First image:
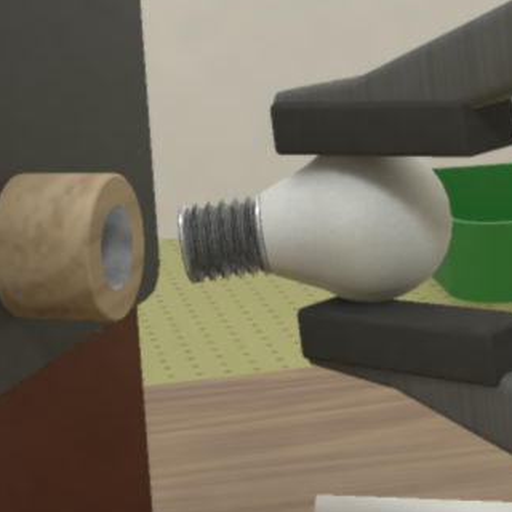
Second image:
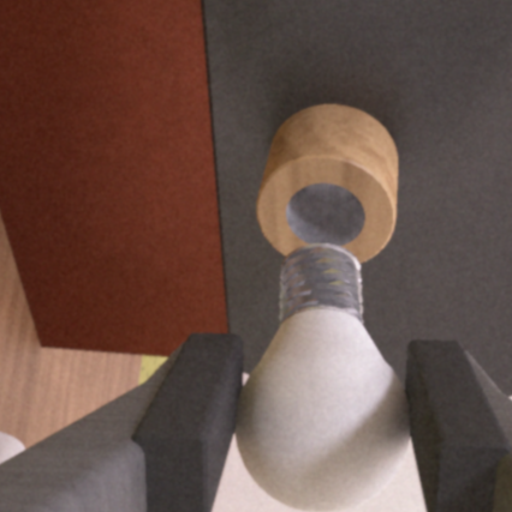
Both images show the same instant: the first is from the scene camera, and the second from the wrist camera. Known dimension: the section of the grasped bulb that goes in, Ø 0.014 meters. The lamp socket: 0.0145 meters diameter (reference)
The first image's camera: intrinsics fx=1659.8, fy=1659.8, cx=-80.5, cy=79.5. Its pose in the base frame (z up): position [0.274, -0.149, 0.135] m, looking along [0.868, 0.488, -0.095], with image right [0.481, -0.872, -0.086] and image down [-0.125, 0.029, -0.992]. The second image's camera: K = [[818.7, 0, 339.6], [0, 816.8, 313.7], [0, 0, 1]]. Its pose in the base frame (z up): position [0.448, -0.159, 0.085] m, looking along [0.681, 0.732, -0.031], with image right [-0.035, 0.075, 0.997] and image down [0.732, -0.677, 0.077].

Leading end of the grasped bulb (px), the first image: (186, 244)
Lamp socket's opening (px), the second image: (325, 216)
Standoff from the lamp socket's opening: 12 mm
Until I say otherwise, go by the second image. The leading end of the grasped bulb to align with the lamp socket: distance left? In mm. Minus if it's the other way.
0
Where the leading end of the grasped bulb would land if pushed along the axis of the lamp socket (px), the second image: (326, 225)
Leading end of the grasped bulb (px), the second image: (320, 266)
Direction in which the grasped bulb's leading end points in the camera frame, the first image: [-0.94, 0.16, 0.30]
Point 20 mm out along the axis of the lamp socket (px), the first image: (228, 249)
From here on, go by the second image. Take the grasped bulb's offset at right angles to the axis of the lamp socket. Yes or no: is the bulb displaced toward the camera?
No
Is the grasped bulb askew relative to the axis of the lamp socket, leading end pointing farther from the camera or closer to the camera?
Closer
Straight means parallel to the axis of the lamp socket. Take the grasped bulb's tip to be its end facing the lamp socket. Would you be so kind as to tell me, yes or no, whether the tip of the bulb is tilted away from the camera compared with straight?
No
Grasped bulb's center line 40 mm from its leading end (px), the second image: (323, 482)
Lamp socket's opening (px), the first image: (117, 247)
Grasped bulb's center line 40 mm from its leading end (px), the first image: (427, 212)
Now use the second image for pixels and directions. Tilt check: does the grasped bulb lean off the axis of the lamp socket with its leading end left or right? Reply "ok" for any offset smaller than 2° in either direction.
Left
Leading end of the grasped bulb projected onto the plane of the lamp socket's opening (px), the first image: (121, 243)
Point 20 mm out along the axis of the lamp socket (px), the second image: (314, 288)
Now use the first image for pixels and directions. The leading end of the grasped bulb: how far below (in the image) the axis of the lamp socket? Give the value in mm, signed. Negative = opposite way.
-1
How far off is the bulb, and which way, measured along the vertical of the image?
1 mm toward the top
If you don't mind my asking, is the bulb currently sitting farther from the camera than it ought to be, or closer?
farther
